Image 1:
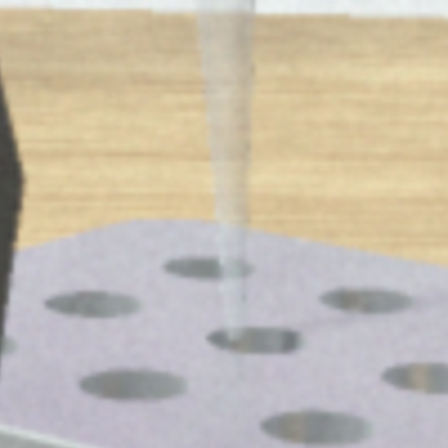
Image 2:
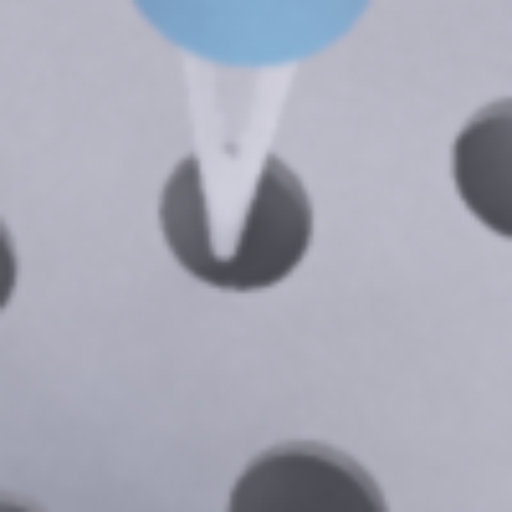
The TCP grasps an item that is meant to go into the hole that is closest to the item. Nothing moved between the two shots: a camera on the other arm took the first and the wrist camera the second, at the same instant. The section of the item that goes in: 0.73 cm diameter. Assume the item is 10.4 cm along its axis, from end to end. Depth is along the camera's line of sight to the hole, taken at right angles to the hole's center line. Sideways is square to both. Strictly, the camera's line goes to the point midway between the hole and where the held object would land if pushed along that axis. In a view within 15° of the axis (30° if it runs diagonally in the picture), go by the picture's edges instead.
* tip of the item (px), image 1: (235, 339)
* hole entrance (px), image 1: (258, 339)
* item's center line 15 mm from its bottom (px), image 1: (230, 172)
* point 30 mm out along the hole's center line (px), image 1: (270, 4)
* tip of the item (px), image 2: (223, 247)
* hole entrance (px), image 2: (236, 215)
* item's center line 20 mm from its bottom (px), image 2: (232, 142)
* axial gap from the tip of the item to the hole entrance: 0.2 mm
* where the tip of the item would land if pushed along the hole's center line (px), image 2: (223, 248)
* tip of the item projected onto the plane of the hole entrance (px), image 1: (235, 341)

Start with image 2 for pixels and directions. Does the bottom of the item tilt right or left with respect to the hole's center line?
right

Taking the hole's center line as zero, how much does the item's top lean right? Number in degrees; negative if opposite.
-3

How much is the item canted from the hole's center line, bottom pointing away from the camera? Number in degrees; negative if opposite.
+2

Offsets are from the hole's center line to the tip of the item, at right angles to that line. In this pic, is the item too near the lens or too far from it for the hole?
Too near

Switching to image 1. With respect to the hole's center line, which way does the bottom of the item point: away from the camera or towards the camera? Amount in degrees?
2° towards

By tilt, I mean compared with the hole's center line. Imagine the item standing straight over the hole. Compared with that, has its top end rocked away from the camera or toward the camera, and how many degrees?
Away from the camera, 2 degrees.

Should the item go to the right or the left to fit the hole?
It should go to the right.

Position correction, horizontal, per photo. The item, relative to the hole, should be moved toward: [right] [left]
Right
